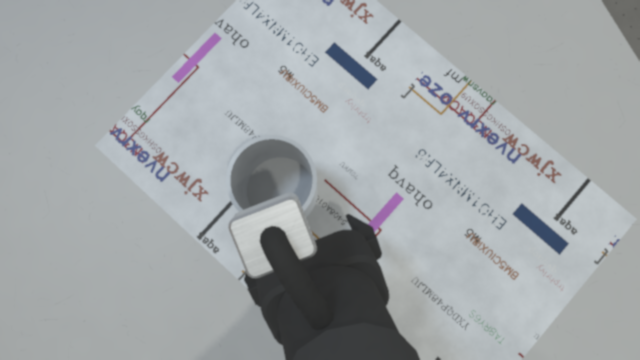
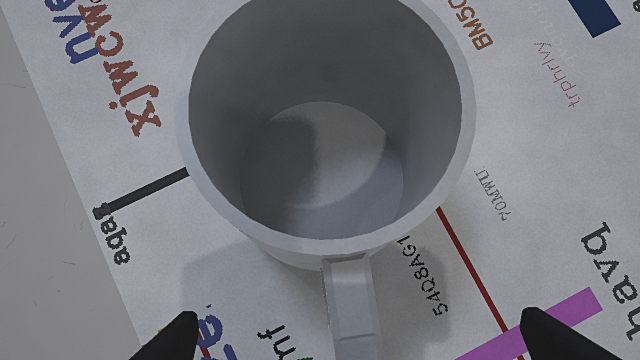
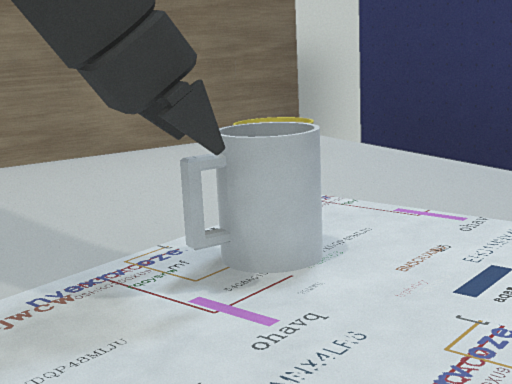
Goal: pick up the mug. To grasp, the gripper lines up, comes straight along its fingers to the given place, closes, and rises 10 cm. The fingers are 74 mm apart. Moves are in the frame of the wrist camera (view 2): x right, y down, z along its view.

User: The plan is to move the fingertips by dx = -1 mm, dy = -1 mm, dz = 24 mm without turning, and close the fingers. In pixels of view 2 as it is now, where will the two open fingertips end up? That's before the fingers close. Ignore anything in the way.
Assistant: (214, 294) and (482, 291)

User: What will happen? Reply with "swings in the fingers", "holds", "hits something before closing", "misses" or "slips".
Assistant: holds

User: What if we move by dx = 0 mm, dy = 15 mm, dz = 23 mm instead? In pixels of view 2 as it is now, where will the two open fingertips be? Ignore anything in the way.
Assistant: (218, 355) and (488, 352)

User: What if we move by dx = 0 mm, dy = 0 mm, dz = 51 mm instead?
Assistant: (234, 280) and (461, 277)

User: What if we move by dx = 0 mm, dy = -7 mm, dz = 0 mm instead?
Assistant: (198, 292) and (520, 289)
